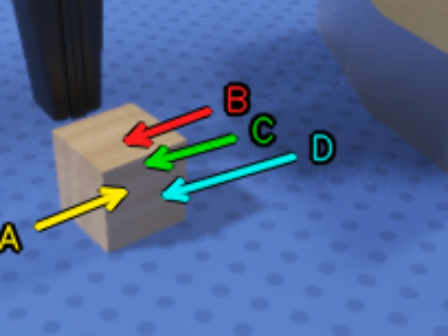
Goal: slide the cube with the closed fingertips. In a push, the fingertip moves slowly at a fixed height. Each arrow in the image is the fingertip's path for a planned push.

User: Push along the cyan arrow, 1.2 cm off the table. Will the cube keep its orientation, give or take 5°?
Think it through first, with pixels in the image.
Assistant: The push goes from (293, 156) to (166, 194).
In the image, it goes mostly left.
The center of mass is at (120, 176).
The push's line passes below the center of mass.
Pushing left, below the center of mass, turns it clockwise.
Answer: No
